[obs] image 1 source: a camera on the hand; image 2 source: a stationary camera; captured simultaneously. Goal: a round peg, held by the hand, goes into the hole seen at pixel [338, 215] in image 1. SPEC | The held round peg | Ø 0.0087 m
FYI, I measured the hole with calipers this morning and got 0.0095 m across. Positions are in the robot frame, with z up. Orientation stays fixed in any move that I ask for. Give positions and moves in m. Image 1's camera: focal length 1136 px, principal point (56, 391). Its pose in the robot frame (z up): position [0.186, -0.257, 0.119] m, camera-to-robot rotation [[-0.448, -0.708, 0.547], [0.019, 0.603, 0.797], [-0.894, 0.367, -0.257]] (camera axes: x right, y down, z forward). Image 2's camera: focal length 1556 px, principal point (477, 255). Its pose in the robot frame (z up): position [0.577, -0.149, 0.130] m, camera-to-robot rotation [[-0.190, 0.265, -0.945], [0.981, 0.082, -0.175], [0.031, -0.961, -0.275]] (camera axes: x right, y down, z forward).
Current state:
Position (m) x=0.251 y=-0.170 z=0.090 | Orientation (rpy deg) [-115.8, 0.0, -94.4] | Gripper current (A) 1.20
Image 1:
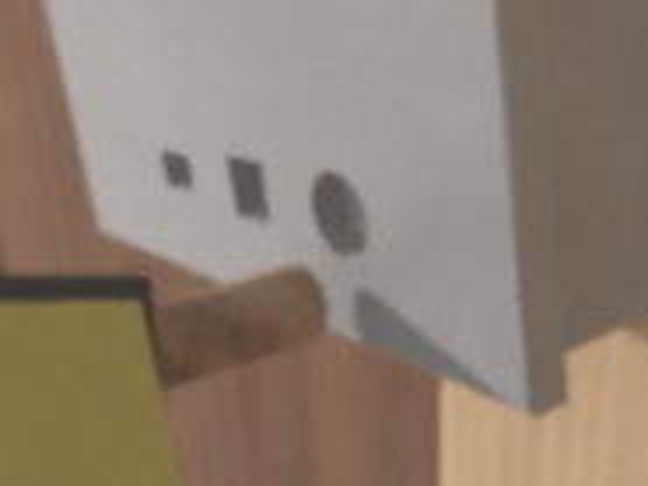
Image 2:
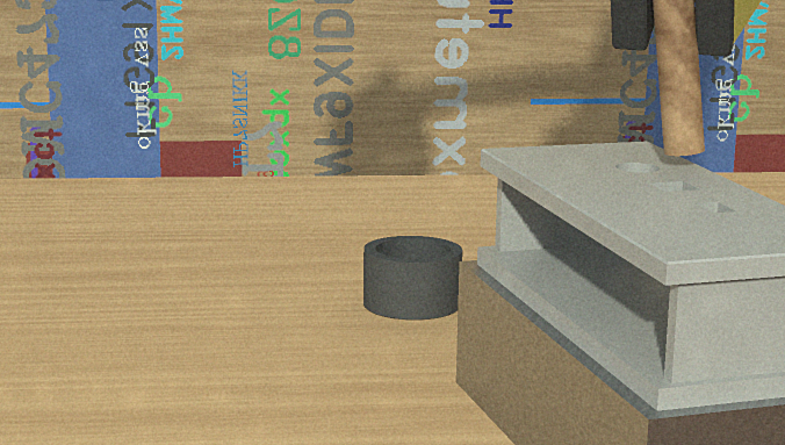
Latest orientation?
[-115.8, 0.0, -94.4]
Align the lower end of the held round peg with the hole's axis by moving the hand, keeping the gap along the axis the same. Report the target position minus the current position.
x=0.002 y=-0.010 z=0.000
